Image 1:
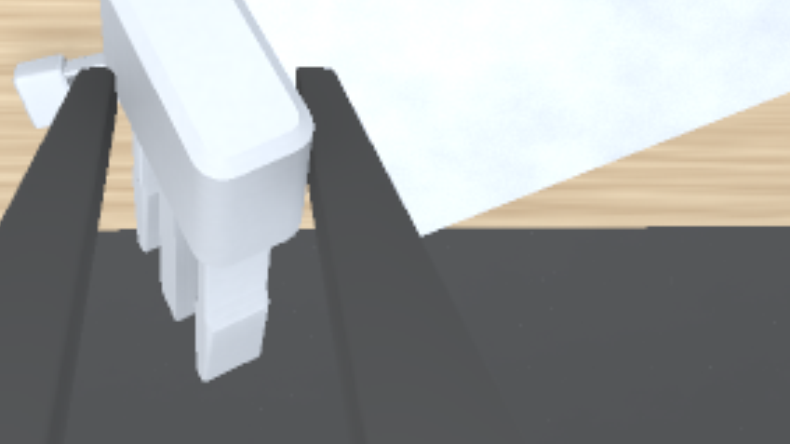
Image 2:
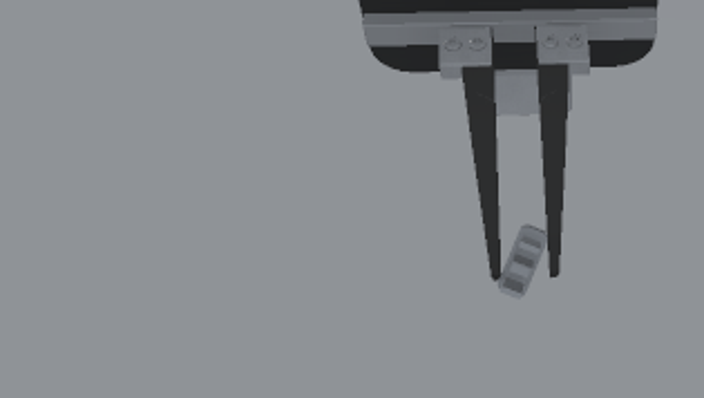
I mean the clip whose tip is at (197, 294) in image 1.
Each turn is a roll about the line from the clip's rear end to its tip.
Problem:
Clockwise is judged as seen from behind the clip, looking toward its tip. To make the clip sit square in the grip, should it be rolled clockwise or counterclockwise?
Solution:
clockwise
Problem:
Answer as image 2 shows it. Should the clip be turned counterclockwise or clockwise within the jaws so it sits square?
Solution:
counterclockwise
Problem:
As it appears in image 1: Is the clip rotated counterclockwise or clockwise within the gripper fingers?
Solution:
counterclockwise
